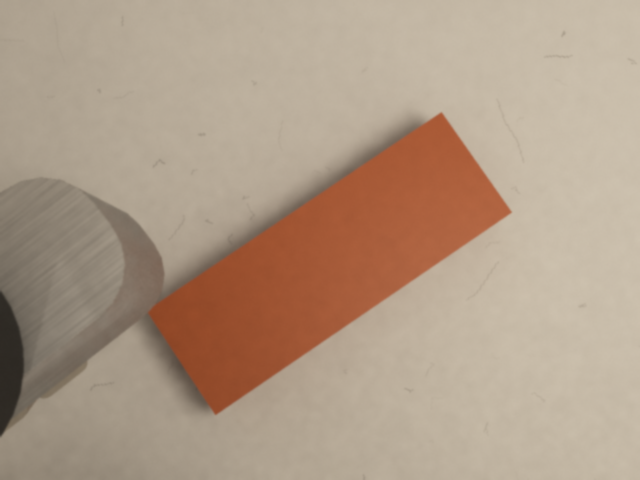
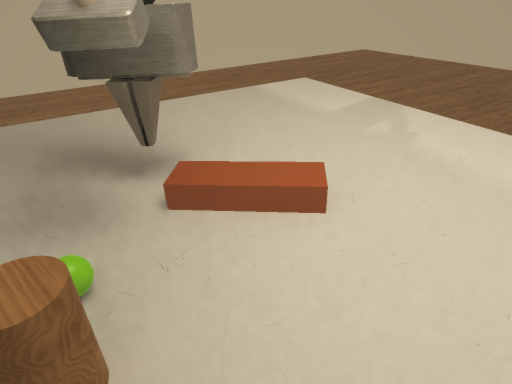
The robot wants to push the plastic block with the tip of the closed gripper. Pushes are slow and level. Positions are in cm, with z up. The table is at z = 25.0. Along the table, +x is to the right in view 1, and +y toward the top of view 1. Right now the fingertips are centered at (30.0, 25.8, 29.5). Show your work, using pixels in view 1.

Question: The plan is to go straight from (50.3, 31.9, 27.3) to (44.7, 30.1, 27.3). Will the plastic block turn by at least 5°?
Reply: Center of mass: (329, 263)
Path: (547, 201) to (418, 242)
Looking along the push, its line passes 0.4 cm left of the center of mass.
That leaves almost no lever to turn it.
Answer: No.
